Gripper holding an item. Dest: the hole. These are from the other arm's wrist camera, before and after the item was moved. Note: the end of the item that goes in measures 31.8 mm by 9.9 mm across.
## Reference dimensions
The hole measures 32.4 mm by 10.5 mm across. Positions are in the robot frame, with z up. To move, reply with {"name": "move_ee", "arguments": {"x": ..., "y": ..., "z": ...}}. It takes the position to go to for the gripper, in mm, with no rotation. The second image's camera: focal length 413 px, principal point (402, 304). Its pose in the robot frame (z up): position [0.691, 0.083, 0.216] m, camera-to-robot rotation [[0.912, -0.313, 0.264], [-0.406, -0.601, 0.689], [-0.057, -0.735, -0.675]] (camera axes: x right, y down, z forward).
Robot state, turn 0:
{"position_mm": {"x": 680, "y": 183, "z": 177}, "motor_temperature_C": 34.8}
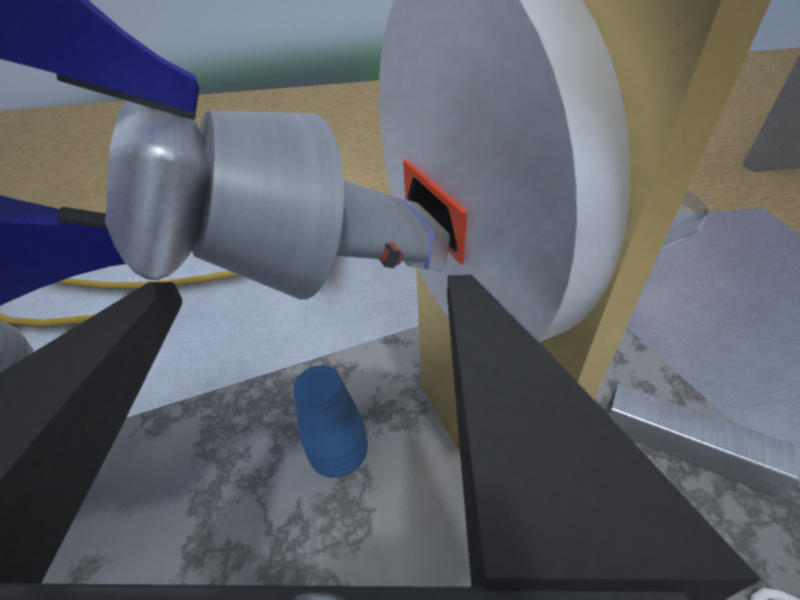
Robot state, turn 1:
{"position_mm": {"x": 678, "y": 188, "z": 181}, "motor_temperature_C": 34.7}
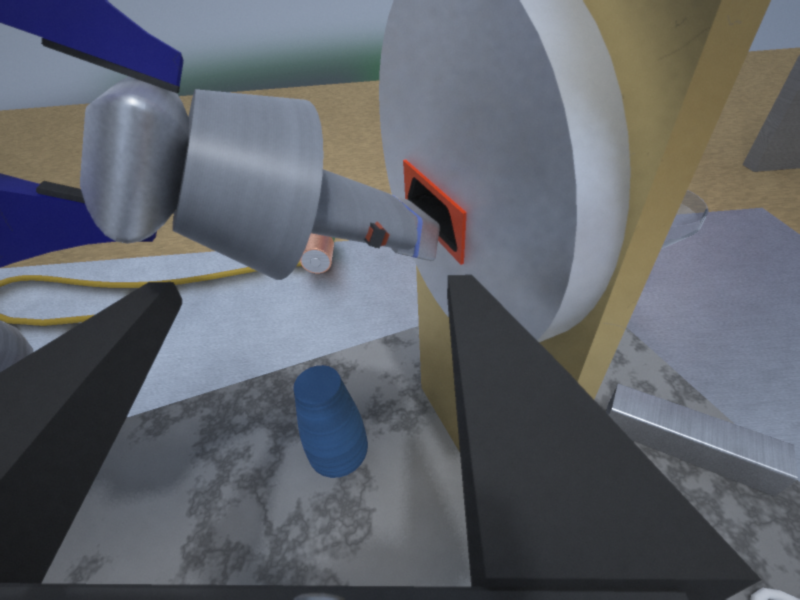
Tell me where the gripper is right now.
{"x": 678, "y": 188, "z": 181}
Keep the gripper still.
{"name": "move_ee", "arguments": {"x": 678, "y": 188, "z": 181}}
